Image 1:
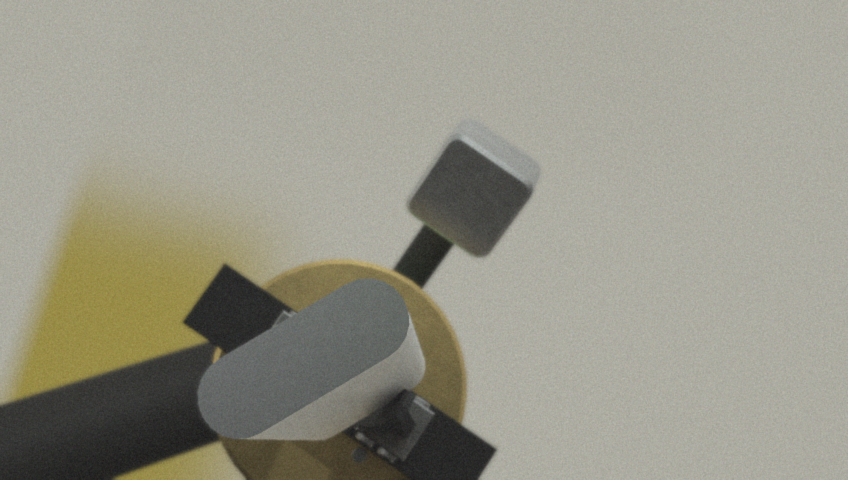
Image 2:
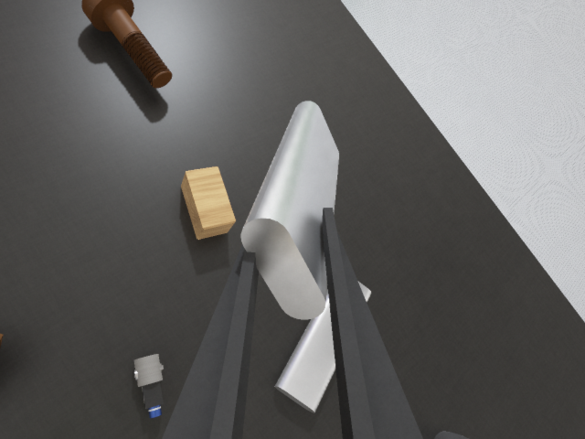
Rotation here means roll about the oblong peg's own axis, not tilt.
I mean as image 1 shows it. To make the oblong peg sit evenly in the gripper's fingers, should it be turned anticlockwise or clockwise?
anticlockwise

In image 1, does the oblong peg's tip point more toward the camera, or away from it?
toward
